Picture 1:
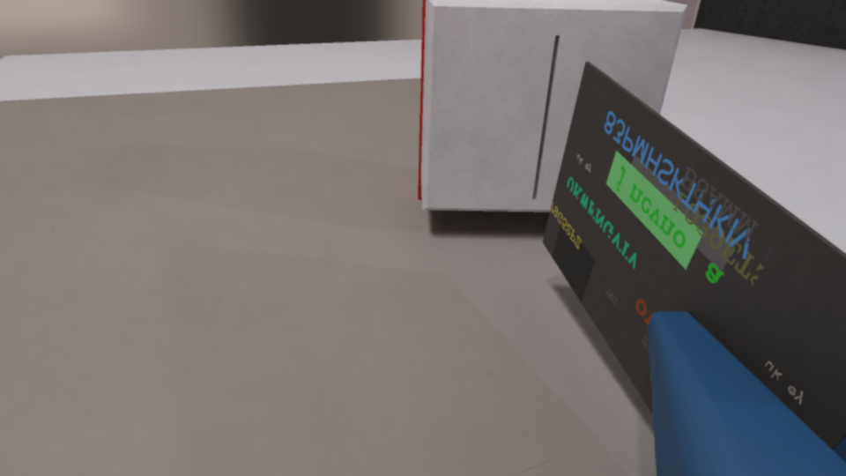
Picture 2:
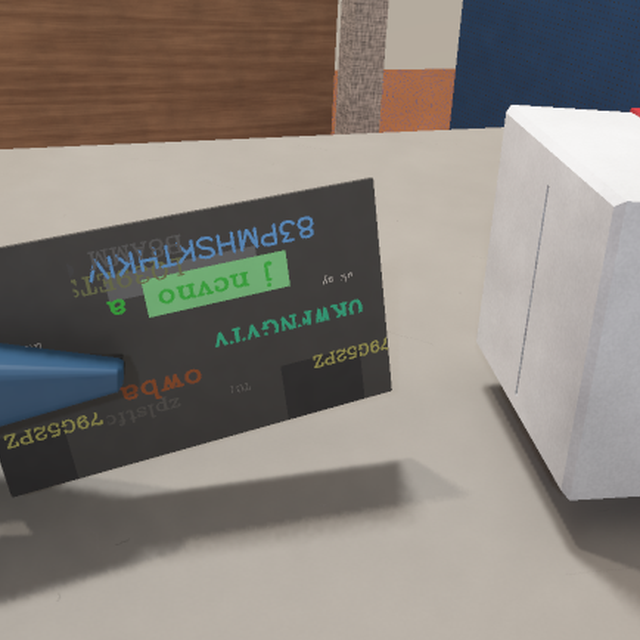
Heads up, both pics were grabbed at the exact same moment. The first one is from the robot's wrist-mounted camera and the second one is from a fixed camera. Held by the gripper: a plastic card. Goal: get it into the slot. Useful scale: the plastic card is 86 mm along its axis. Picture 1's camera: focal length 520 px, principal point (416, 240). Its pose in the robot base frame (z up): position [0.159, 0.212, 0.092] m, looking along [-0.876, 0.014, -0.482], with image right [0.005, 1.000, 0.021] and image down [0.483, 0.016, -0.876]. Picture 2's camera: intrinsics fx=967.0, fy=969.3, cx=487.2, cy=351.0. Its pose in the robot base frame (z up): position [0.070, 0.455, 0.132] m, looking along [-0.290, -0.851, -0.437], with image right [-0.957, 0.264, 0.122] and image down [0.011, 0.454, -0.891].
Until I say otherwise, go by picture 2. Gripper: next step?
Tilt the plastic card's tail end 13 degrees toward the top of the picture and 7 degrees to the far side, pivoting on its tip. Move the plastic card 1.1 mm toward the bottom of the picture and 2.9 mm to the near side. Then push it straight in.
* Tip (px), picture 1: (562, 162)
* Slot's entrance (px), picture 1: (544, 124)
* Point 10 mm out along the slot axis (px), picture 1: (552, 133)
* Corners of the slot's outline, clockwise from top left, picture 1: (555, 39), (559, 39), (536, 197), (532, 197)
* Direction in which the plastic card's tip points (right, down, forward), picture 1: [-0.21, -0.61, 0.77]
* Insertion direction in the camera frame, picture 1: [0.00, -0.48, 0.88]
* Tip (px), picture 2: (382, 290)
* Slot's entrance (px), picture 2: (531, 295)
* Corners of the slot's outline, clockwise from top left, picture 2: (546, 188), (548, 190), (517, 393), (515, 390)
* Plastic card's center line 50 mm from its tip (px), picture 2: (161, 342)
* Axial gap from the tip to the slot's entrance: 35.3 mm
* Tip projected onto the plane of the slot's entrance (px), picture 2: (527, 291)
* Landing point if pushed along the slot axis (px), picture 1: (535, 124)

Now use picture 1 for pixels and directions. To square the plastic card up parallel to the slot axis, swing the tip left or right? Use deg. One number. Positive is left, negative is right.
-12

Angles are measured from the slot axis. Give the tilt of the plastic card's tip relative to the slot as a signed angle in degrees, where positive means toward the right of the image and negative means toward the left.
-12°
